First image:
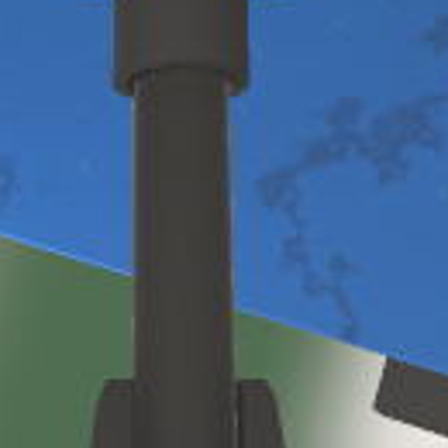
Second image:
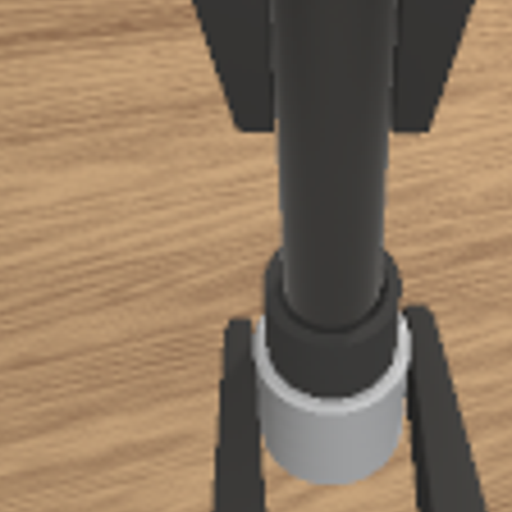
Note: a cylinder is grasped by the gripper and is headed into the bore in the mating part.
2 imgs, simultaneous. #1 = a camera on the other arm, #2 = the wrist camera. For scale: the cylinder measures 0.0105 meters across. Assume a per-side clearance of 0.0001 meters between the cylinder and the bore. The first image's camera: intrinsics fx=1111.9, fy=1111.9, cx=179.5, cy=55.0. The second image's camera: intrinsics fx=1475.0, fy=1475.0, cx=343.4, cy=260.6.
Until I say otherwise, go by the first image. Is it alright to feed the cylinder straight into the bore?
Yes. It's lined up and straight, so guide it straight in.
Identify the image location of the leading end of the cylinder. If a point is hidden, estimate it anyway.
(181, 85)
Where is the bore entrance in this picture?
(181, 84)
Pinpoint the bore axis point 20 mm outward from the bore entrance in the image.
(182, 265)
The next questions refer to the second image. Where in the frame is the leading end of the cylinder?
(332, 284)
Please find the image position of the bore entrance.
(332, 285)
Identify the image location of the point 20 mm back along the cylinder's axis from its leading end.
(332, 177)
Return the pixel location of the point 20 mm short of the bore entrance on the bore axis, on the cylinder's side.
(332, 178)
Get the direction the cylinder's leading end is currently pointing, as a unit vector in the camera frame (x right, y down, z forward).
[-0.01, 0.53, 0.85]
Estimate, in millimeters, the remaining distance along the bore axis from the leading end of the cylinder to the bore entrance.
0.1 mm
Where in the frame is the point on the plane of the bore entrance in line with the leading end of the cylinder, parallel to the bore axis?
(332, 285)
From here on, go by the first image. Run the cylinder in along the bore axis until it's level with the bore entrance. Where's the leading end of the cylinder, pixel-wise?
(181, 84)
